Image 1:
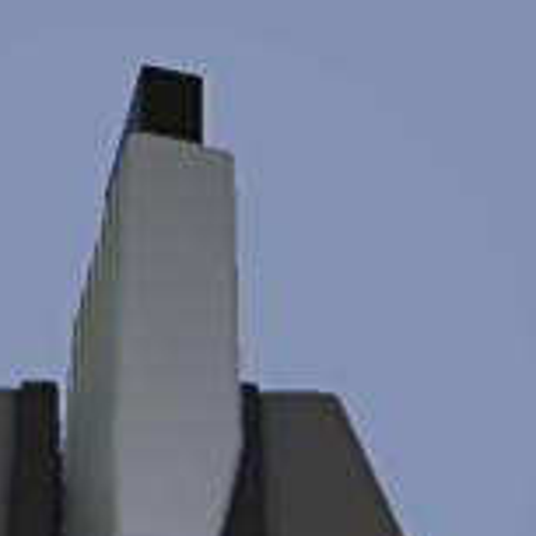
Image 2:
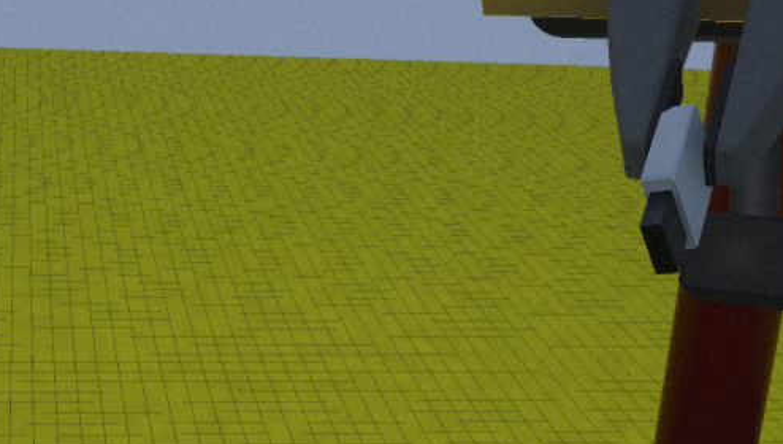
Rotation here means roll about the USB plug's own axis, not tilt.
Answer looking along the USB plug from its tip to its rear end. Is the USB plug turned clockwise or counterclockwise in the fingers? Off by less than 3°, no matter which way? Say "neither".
Counterclockwise
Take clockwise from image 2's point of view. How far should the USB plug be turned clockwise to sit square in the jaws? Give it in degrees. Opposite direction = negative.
+13
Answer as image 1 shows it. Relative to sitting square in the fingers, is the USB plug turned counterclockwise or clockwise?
Clockwise
